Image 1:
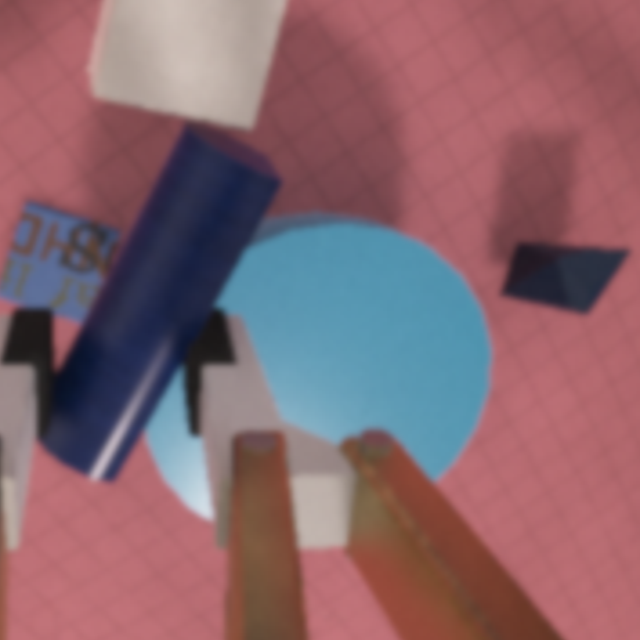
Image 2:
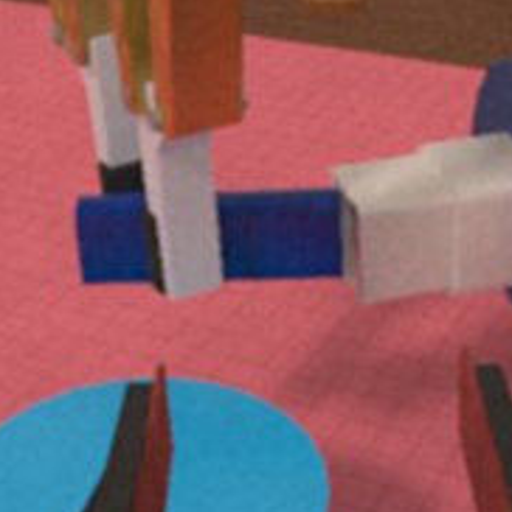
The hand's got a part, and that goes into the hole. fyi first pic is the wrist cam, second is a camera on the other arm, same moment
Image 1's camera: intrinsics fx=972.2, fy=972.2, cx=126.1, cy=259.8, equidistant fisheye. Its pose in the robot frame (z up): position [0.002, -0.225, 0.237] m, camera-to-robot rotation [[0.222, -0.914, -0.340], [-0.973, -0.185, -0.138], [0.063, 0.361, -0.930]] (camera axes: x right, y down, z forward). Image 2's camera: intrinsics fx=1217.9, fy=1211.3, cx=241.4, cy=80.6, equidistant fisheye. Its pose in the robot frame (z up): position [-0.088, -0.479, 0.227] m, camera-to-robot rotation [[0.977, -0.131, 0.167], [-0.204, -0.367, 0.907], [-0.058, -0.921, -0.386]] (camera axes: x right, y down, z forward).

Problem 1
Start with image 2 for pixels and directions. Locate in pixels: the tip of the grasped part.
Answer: [341, 232]
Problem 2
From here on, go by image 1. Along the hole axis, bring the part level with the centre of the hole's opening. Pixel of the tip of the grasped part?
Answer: [249, 126]
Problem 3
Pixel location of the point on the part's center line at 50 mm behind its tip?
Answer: [100, 415]
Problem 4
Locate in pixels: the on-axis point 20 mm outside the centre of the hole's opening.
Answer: [137, 215]
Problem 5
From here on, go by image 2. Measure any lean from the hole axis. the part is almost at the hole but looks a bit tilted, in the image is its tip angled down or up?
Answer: its tip is angled down.
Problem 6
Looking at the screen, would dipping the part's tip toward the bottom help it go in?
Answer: No
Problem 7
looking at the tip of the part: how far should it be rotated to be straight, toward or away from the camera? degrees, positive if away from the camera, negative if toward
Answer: +11.3°
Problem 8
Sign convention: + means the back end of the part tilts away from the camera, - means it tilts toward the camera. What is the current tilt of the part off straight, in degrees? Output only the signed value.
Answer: +11.3
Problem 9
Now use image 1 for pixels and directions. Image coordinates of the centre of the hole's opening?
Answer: [165, 97]
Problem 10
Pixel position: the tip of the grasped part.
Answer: [242, 151]
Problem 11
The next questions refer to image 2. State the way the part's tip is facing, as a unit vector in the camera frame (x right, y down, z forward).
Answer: [1.00, -0.04, -0.04]
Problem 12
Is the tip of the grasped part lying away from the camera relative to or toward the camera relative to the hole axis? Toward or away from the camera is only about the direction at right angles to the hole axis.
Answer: toward
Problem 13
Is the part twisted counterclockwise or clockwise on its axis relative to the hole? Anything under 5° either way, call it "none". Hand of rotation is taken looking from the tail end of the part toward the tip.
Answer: none
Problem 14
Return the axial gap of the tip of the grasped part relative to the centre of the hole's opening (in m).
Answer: 0.004 m
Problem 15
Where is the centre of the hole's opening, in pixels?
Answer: [344, 235]
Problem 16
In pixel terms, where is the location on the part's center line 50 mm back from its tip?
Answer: [110, 239]
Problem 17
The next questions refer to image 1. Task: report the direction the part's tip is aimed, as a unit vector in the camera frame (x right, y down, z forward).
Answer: [0.44, -0.85, -0.29]
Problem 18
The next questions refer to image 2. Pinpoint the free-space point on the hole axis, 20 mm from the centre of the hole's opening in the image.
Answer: [259, 249]
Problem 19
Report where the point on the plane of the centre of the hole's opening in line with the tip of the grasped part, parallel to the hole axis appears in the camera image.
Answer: [359, 229]
